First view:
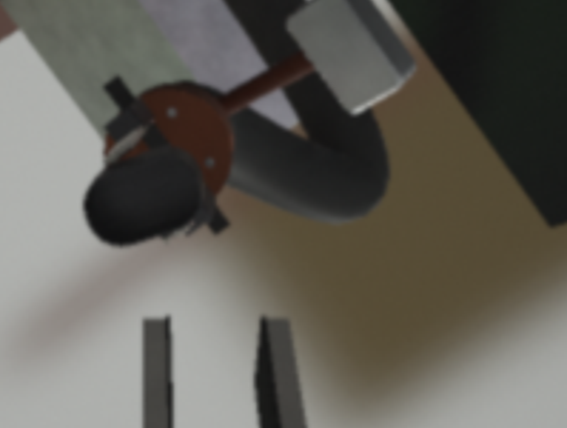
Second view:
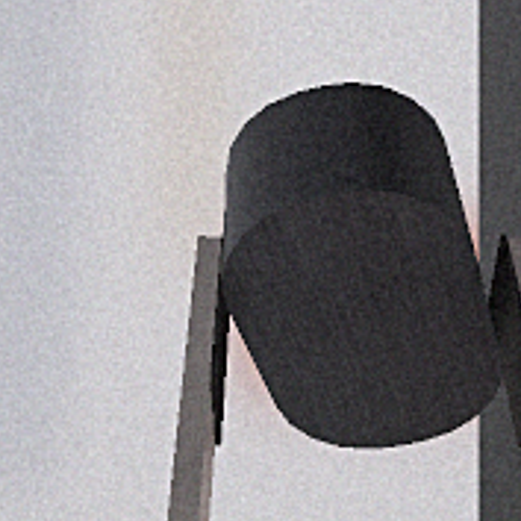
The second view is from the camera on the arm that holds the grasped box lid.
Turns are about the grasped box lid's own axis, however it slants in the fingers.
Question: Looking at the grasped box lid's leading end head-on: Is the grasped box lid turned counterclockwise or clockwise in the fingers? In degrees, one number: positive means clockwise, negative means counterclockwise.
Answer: 17
